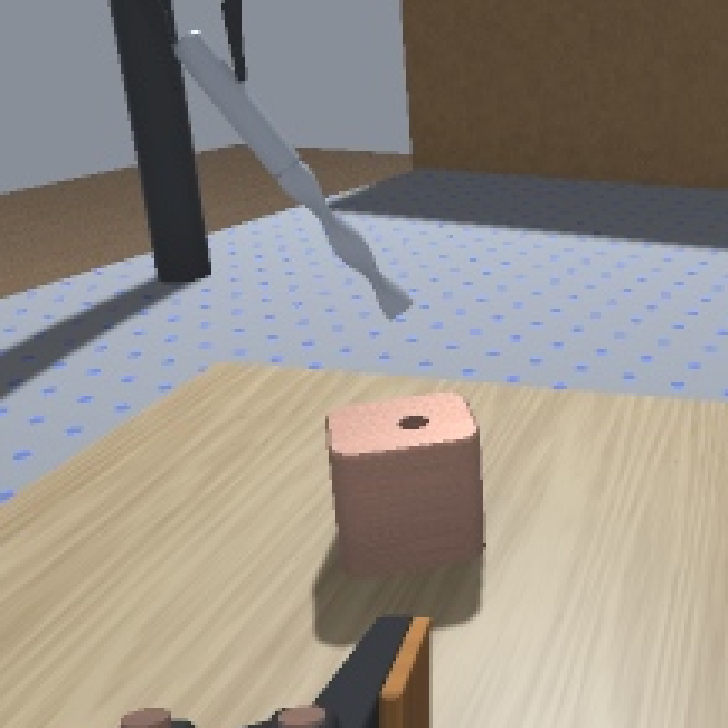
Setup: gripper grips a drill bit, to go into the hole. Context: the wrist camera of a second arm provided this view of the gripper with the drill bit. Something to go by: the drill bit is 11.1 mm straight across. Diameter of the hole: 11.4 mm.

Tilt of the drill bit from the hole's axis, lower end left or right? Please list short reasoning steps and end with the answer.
Lower end at (402,311)
50 mm back along its center line: (311,197)
If it were straight, that would be at (390,170)
The difference has a component of 82.0 px left
At about 3.04 px/mm, that's 82.0 / 3.04 = 27.0 mm
Its tail end leans asin(27.0 / 50) = 33° that way, so its lower end points right
Final answer: right

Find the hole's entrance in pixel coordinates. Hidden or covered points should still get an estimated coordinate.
(413,422)

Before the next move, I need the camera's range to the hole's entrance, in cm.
34.7 cm

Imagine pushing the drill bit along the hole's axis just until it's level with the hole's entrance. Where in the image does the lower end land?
(410,421)
